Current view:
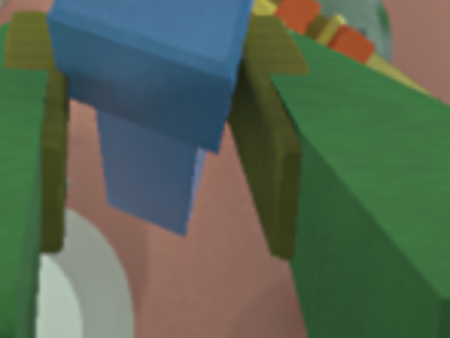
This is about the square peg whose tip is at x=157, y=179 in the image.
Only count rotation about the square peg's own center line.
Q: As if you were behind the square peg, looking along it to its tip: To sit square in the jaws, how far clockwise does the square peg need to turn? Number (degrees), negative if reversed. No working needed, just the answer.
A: -21

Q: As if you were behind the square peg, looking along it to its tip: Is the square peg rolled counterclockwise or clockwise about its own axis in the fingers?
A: Clockwise

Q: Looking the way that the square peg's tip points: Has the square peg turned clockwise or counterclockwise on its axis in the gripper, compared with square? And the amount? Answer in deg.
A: 21 degrees clockwise
